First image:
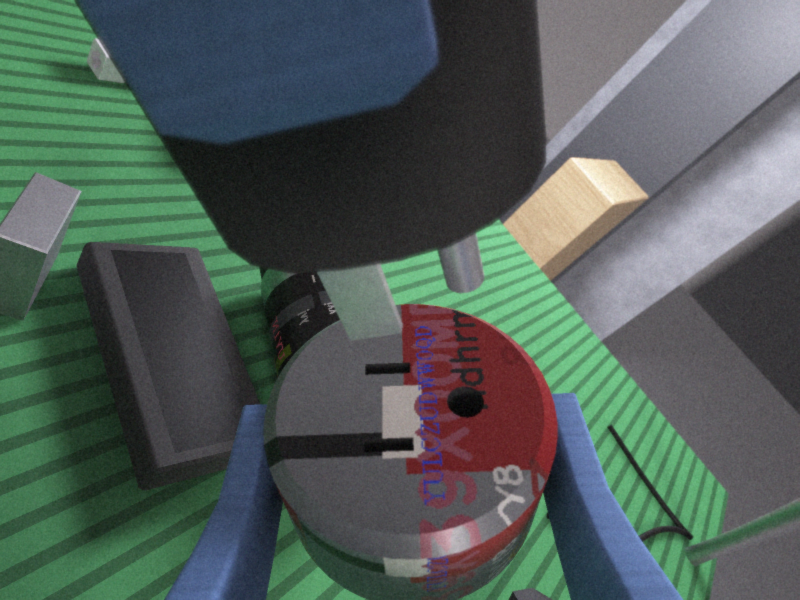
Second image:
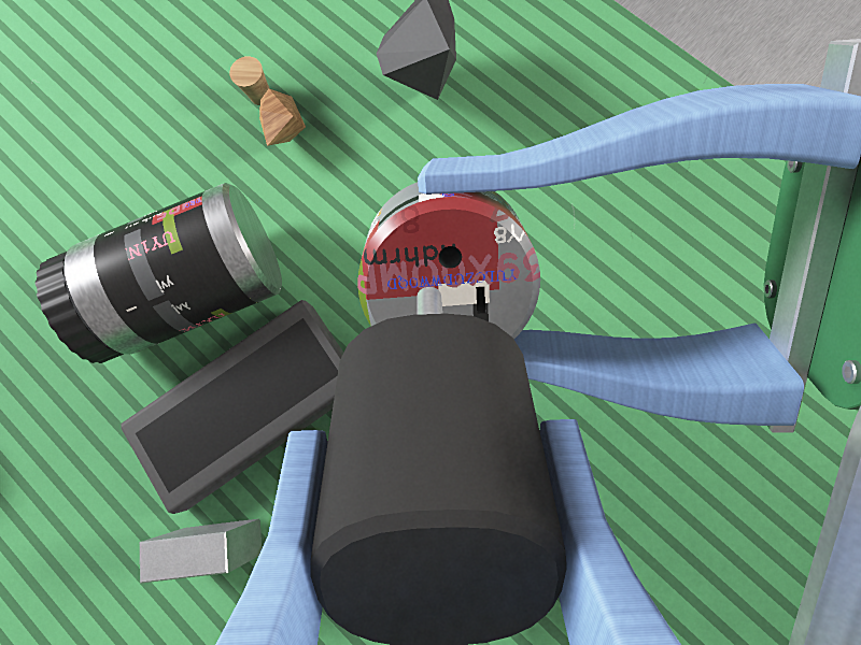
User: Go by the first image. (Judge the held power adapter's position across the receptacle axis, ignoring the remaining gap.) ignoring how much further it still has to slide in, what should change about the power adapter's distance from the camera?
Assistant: make it closer
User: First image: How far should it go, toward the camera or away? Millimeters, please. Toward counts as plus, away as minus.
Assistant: +5.1 mm
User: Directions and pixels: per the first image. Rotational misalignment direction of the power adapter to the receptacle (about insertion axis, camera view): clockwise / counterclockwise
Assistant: clockwise
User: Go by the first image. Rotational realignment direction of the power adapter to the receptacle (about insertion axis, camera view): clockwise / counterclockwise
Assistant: counterclockwise
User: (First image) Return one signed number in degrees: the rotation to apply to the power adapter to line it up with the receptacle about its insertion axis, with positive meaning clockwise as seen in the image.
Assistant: -2
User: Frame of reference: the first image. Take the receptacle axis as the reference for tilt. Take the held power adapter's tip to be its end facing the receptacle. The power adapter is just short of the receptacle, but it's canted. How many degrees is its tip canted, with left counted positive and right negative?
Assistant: -12°
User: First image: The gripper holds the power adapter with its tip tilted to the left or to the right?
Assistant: The tip is tilted to the right.
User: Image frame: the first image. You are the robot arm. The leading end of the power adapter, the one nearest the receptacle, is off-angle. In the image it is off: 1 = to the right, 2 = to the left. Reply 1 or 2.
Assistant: 1
